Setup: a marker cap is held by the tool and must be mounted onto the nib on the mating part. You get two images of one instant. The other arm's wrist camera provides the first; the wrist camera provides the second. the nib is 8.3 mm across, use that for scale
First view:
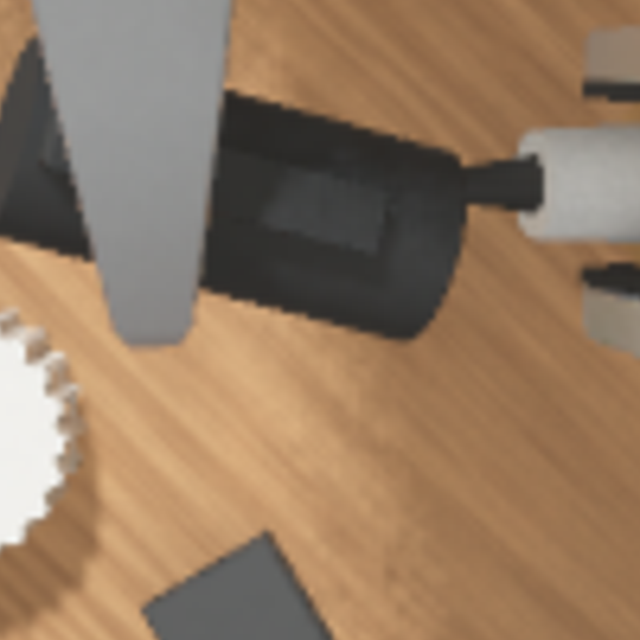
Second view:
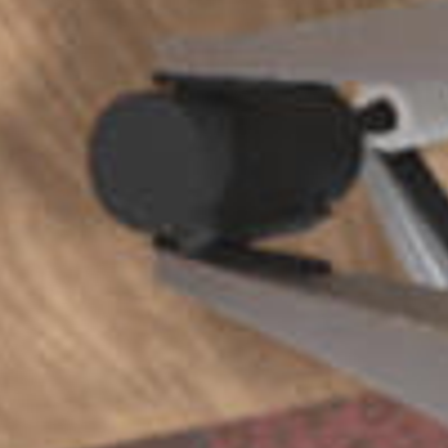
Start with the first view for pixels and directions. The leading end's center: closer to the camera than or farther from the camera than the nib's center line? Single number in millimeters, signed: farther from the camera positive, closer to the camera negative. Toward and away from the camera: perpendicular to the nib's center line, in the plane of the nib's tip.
0.7
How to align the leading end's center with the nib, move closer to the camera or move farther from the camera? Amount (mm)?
0.7 mm closer
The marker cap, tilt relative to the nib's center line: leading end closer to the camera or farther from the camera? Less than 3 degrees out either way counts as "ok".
ok
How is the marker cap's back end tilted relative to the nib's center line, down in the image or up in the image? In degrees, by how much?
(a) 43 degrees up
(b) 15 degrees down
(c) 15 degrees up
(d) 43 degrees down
c
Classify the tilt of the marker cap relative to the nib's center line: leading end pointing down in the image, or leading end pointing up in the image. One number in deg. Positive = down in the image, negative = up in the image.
15
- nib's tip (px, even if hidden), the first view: [459, 184]
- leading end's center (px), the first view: [428, 247]
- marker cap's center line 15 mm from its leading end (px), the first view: [221, 191]
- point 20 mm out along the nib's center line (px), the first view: [173, 187]
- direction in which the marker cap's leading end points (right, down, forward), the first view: [0.94, 0.27, 0.19]
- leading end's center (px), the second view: [308, 144]
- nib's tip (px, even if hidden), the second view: [348, 125]
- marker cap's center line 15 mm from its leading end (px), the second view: [231, 152]
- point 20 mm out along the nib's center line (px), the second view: [211, 164]
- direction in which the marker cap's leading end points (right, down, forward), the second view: [0.70, -0.02, 0.72]
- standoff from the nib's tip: 2.1 mm
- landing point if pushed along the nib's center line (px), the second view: [322, 140]
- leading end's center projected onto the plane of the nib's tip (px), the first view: [456, 246]
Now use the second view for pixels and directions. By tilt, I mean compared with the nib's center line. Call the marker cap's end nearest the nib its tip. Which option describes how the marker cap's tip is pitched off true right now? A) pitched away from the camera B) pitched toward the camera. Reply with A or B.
A
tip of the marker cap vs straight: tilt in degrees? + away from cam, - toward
+14°
